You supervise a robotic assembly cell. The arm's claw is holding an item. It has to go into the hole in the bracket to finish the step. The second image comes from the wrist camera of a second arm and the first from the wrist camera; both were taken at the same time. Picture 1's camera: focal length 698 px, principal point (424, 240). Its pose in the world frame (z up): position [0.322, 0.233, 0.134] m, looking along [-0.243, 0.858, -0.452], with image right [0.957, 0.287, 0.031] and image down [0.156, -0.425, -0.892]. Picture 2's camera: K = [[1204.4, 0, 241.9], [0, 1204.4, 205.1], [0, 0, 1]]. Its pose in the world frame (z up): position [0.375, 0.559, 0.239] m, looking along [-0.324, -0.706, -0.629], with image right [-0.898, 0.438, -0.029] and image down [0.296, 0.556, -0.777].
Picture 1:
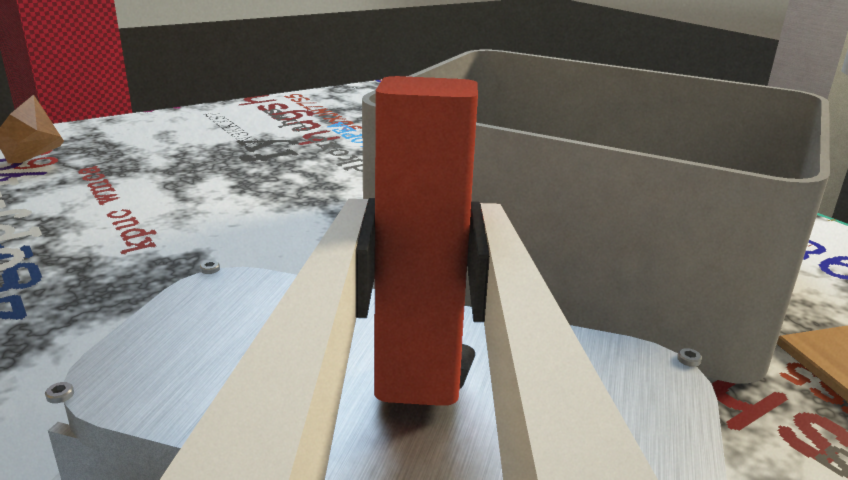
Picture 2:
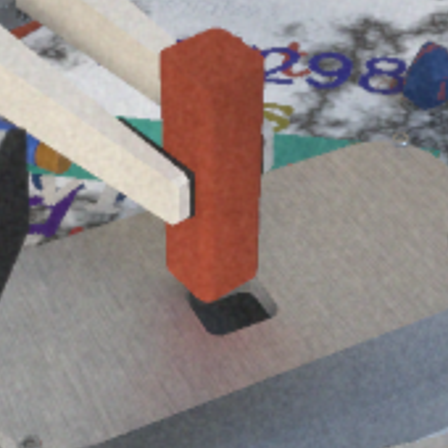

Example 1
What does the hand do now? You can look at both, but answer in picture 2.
Swing the item's top 2° left and 3° to the far side, pivoting on its tip. Twist it 13° clockwise, as seen from its top. Shift the item 4 mm right and 10 mm to the near side. Then guide it straight in.
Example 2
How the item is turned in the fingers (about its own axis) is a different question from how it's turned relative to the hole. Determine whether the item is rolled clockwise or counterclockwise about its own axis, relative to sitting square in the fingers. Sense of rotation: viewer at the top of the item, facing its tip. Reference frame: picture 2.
Clockwise
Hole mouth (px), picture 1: (430, 361)
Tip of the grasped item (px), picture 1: (418, 379)
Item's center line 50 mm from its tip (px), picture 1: (425, 158)
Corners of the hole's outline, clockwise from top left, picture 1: (404, 332), (478, 346), (459, 395), (378, 377)
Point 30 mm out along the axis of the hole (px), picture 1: (435, 248)
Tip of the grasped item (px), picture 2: (212, 268)
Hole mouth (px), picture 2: (231, 302)
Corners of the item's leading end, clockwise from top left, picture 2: (161, 264), (217, 233), (262, 272), (205, 305)
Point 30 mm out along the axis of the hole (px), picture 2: (226, 207)
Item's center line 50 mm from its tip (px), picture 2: (212, 109)
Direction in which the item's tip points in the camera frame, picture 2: [-0.02, 0.74, 0.67]
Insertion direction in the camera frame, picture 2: [0.03, 0.78, 0.63]
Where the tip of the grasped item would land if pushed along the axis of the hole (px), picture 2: (212, 276)
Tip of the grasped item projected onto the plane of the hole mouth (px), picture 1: (417, 389)
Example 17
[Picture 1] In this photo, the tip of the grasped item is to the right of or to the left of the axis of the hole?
Left
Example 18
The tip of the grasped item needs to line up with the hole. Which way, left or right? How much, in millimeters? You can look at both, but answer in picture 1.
Right, 3 mm
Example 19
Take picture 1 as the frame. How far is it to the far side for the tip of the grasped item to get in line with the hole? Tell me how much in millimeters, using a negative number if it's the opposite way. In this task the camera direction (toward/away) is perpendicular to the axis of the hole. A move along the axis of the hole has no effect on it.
+10
